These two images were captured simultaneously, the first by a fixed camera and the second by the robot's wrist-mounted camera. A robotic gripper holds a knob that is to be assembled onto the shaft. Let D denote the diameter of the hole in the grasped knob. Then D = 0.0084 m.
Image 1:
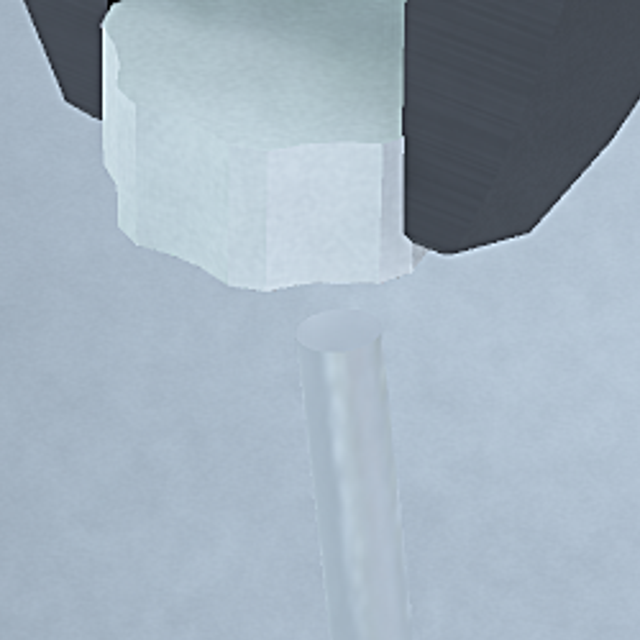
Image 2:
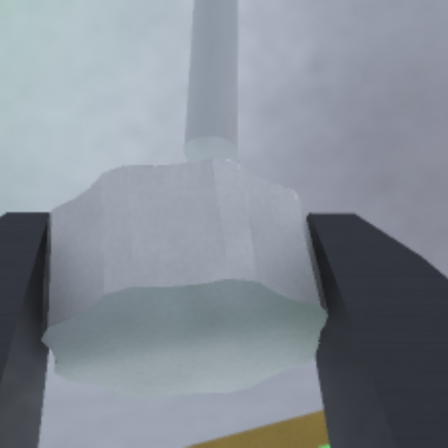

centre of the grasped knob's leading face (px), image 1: (293, 185)
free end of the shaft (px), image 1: (338, 330)
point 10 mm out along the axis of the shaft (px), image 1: (328, 236)
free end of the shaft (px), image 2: (210, 152)
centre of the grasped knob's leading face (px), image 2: (174, 230)
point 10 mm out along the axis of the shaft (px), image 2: (208, 212)
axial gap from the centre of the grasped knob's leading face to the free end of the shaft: 13.7 mm
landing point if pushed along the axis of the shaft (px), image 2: (180, 146)
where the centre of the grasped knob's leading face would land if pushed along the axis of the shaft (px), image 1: (307, 314)
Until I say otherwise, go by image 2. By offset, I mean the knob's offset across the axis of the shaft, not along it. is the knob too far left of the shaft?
yes
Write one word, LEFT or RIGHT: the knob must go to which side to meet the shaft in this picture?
RIGHT
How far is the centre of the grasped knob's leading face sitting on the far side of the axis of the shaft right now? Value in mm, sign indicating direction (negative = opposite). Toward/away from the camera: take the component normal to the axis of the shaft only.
-0.9
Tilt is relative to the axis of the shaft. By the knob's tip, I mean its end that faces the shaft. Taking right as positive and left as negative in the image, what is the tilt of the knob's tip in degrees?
-9°
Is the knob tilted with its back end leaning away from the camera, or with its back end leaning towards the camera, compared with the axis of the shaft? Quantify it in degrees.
0°
